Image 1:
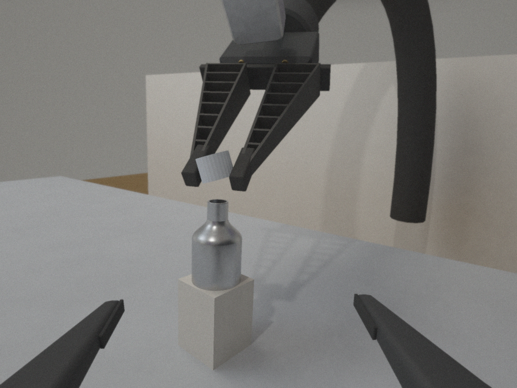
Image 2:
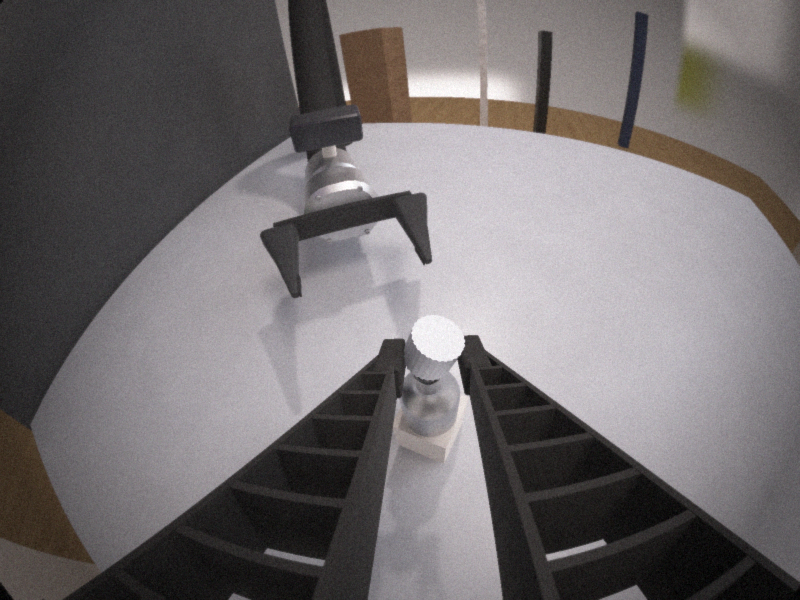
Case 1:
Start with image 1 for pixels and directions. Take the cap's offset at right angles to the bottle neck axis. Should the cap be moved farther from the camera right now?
No

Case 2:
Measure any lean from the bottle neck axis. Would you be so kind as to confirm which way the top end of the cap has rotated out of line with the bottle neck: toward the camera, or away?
Away

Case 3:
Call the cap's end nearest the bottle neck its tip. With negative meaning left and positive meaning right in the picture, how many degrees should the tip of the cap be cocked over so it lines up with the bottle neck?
-17°
